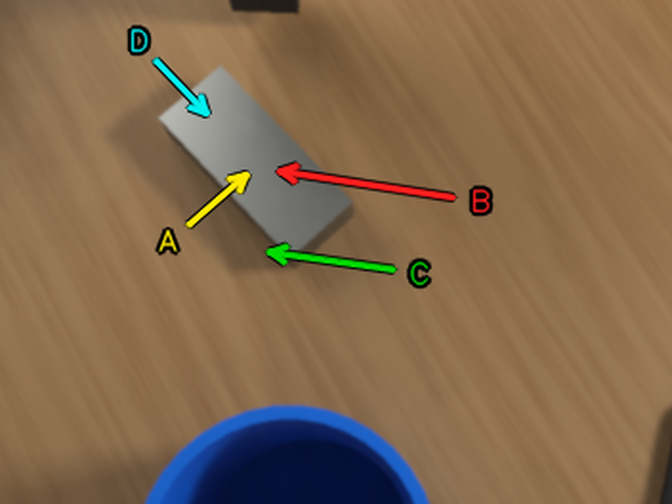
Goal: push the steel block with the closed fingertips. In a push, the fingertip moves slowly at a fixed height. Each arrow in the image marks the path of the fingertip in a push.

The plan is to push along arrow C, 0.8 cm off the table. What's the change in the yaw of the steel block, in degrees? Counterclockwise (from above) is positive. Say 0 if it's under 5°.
-30
